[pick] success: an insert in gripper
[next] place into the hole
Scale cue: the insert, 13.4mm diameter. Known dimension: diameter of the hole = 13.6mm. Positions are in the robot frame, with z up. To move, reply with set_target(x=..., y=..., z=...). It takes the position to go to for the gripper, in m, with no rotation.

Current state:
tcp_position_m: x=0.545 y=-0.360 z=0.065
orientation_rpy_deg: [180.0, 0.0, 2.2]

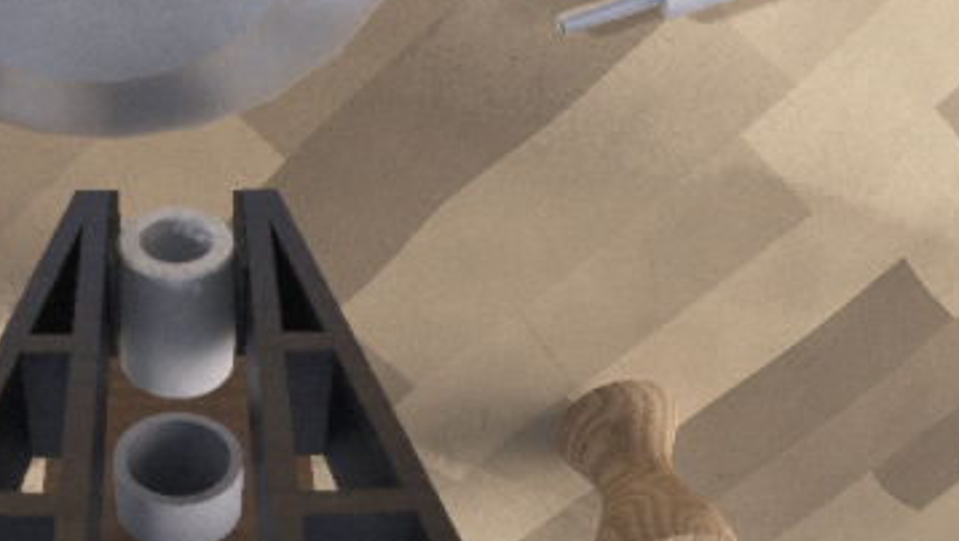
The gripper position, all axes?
x=0.545 y=-0.360 z=0.065
